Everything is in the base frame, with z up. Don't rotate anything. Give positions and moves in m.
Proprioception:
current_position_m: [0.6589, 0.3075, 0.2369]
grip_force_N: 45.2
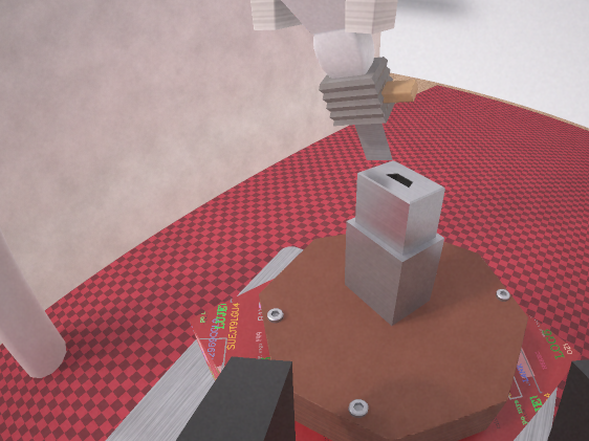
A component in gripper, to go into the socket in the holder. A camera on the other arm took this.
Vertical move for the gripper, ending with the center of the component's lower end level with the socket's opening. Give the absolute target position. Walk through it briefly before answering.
Now at [0.6589, 0.3075, 0.2369]
Move by [0.0000, 0.0000, -0.0031]
x: 0.6589 + 0.0000 = 0.6589
y: 0.3075 + 0.0000 = 0.3075
z: 0.2369 - 0.0031 = 0.2338
Answer: [0.6589, 0.3075, 0.2338]

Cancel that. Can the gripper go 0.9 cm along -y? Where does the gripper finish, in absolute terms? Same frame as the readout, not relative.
[0.6589, 0.2985, 0.2369]
